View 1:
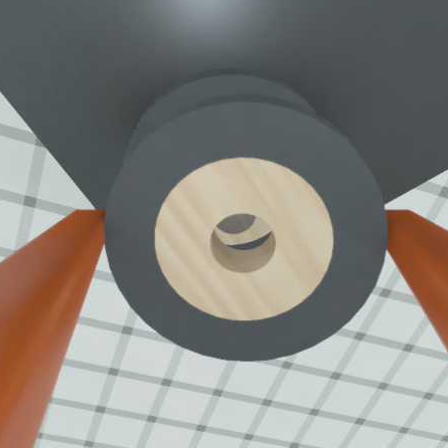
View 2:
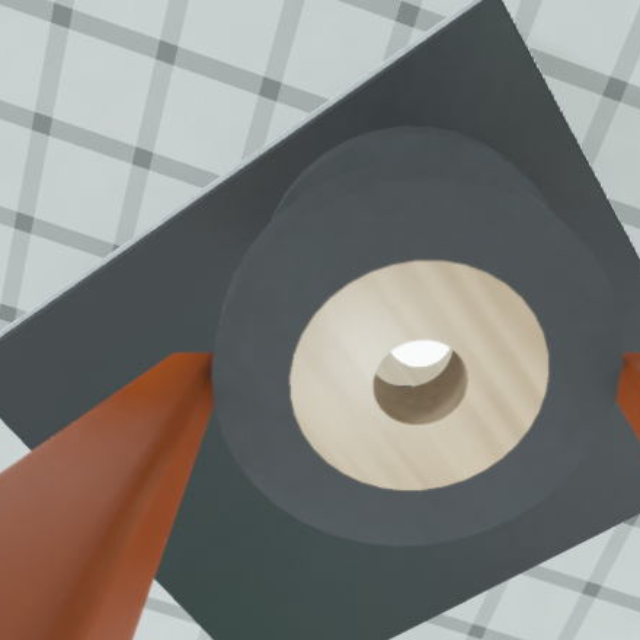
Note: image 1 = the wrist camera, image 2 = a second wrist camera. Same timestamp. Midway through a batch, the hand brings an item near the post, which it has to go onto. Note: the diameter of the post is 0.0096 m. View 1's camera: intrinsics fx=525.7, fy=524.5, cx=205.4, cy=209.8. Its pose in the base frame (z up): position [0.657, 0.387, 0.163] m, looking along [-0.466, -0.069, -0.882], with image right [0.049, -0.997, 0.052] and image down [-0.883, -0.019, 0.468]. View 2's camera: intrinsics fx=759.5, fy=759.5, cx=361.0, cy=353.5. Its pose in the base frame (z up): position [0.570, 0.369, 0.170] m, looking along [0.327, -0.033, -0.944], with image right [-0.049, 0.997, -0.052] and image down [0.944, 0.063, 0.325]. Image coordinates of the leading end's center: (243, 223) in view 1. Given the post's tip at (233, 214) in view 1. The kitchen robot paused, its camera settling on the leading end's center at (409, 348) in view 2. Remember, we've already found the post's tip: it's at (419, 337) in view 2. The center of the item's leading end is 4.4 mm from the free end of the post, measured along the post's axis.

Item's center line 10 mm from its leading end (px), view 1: (242, 242)
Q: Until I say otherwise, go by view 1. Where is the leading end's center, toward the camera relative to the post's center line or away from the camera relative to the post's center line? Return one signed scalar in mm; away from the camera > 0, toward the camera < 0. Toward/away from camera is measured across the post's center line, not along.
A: 0.3
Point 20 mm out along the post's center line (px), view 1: (239, 258)
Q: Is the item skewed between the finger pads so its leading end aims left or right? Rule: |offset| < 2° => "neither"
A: Right
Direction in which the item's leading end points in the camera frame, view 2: [-0.08, -0.44, 0.89]
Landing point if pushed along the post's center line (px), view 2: (407, 336)
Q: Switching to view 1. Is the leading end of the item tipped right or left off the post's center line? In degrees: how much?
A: Right, 4°
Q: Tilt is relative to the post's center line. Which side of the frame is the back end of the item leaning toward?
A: Left
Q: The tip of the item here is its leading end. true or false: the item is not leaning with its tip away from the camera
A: false
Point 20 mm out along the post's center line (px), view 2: (431, 398)
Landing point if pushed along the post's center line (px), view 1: (241, 214)
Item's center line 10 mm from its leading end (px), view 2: (419, 381)
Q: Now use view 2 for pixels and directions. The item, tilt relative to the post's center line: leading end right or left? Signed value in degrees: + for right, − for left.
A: -4
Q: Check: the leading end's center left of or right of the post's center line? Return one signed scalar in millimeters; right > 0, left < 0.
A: -1.7
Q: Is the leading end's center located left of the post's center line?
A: Yes
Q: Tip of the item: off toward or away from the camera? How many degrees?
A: Toward, 4°
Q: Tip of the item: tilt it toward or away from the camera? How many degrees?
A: Away, 4°
